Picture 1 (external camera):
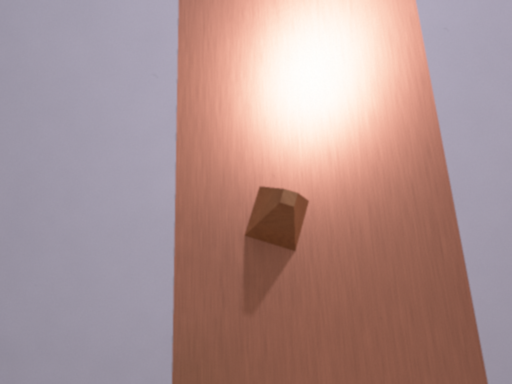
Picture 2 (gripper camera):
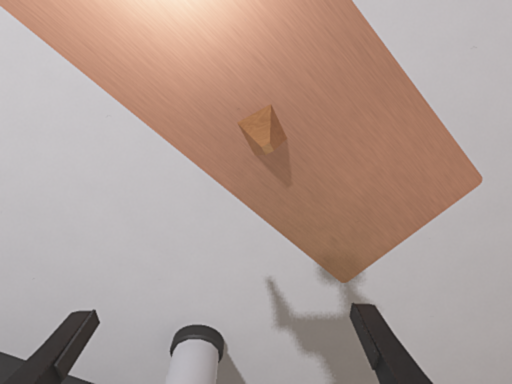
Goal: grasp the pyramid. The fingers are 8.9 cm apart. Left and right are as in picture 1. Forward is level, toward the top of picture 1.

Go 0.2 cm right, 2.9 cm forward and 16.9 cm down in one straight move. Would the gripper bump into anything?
Yes
